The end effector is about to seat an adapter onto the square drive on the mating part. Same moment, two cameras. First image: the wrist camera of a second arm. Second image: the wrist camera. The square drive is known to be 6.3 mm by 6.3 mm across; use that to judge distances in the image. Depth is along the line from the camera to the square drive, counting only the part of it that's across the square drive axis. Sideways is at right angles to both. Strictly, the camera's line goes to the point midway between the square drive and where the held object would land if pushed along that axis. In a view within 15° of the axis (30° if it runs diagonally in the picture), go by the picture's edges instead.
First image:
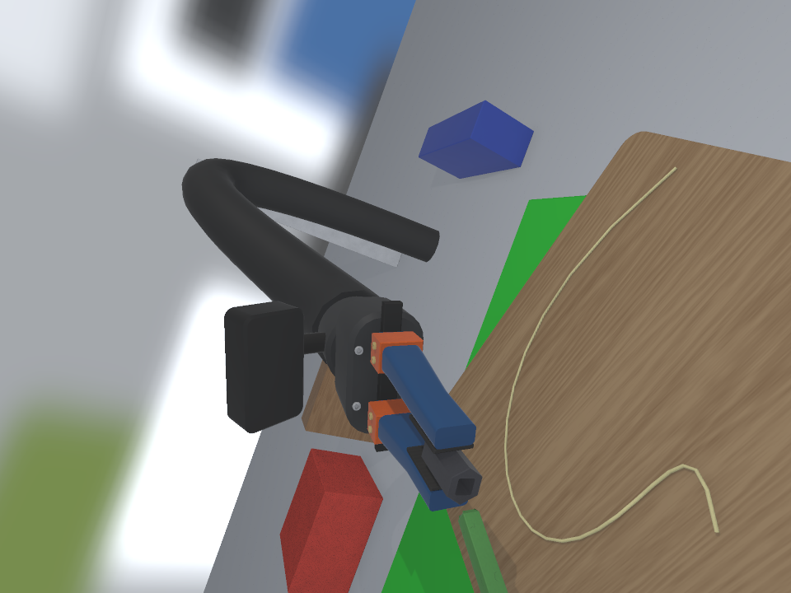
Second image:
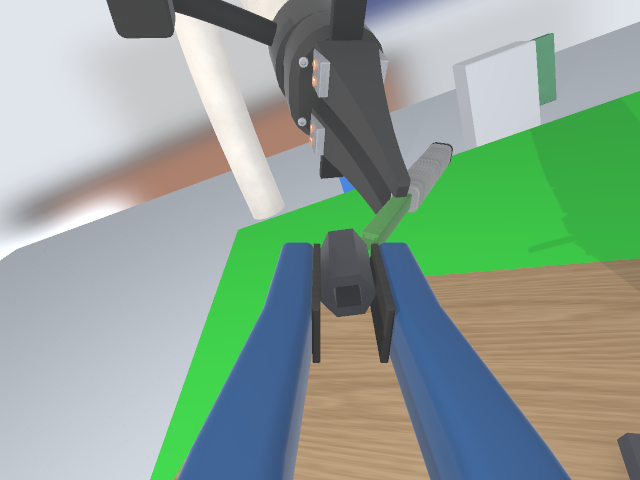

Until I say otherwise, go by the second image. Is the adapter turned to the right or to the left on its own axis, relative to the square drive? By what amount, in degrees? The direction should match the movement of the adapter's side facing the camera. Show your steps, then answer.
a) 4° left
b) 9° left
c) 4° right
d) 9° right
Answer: Across its leading end, its midline runs from (320, 250) to (365, 244)
Matched to the square drive, that would run from (320, 247) to (365, 247)
So it's rolled about 9° to the left
So: b

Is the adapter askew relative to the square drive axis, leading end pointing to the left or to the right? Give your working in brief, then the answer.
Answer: Leading end at (342, 247)
20 mm back along its center line: (346, 286)
If it were straight, that would be at (311, 282)
The difference has a component of 29.6 px to the right
At about 3.73 px/mm, that's 29.6 / 3.73 = 7.9 mm
Its tail end leans asin(7.9 / 20) = 23° that way, so its leading end points to the left
So: Left

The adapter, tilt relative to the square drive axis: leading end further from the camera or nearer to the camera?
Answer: Further

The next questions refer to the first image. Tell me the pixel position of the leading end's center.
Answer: (465, 486)

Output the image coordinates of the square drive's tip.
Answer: (467, 512)

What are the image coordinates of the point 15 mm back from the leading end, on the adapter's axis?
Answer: (447, 461)

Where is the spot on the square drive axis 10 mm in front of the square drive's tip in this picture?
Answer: (457, 484)

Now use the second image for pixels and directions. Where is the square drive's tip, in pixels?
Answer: (368, 243)

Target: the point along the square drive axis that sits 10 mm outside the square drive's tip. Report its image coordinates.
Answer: (355, 259)

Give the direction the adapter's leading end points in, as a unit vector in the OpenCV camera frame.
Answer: [0.00, -0.50, 0.87]

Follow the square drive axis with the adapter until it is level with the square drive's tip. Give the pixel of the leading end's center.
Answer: (351, 238)

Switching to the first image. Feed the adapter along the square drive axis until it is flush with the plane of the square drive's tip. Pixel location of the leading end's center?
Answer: (471, 505)

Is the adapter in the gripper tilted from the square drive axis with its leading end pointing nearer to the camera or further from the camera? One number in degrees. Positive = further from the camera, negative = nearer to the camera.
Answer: -26
